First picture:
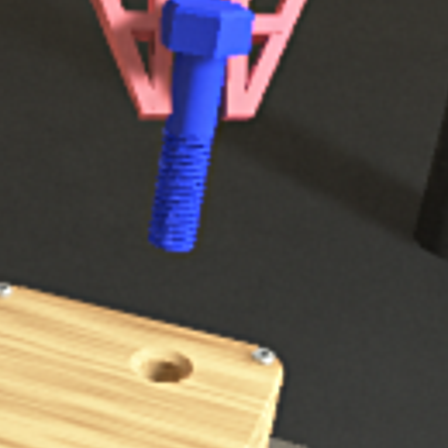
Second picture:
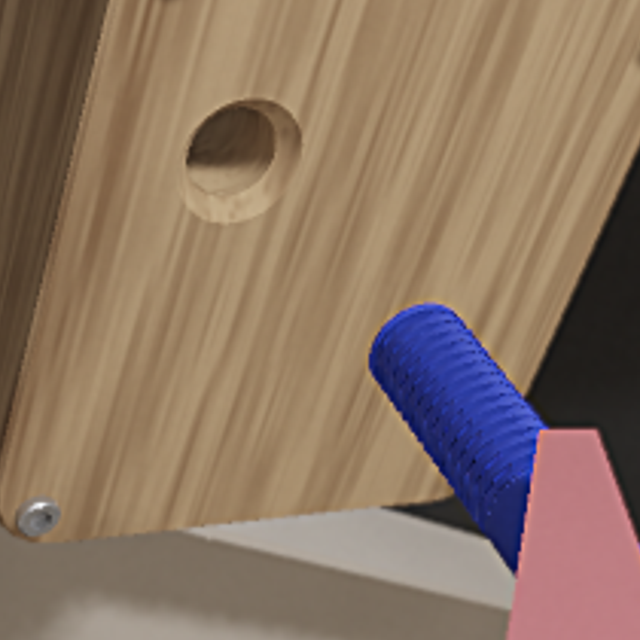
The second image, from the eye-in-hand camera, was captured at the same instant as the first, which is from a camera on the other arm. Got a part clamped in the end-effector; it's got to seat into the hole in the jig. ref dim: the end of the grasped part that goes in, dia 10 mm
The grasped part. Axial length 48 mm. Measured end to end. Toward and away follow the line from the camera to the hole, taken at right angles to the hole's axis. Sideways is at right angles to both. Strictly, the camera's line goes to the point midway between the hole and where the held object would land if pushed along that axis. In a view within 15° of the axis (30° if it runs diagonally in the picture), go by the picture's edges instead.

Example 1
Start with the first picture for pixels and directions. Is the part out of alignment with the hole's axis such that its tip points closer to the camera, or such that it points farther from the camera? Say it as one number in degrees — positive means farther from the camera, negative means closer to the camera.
-7

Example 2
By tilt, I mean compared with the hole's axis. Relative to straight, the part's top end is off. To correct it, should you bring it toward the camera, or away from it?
toward

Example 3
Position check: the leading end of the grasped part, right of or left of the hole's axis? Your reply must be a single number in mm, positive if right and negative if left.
-1.5

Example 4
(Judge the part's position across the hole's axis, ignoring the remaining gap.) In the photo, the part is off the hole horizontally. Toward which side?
The left side

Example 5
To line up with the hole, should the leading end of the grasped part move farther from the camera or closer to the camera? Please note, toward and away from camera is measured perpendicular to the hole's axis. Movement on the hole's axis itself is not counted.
farther

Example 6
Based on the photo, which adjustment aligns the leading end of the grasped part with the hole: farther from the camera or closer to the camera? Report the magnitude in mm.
farther, 1.8 mm

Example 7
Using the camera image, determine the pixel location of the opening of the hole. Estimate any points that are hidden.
(161, 365)

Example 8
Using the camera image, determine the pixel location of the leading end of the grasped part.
(170, 242)

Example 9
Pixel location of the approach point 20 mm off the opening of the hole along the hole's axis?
(171, 288)

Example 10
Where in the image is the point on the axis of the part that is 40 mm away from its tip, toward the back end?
(202, 48)

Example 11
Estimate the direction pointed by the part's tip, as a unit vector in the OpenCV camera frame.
[-0.09, 0.87, 0.48]

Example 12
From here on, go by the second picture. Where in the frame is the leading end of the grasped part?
(415, 345)

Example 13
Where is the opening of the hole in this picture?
(241, 162)

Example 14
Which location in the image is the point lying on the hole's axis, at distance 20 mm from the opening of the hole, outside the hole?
(337, 267)

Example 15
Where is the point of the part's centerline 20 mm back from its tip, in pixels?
(514, 478)

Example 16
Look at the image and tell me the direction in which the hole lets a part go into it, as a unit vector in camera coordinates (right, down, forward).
[-0.55, -0.63, 0.54]

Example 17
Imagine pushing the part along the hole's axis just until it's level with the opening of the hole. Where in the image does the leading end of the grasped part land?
(255, 172)

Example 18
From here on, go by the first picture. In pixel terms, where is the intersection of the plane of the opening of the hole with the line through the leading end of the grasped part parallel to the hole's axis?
(154, 368)
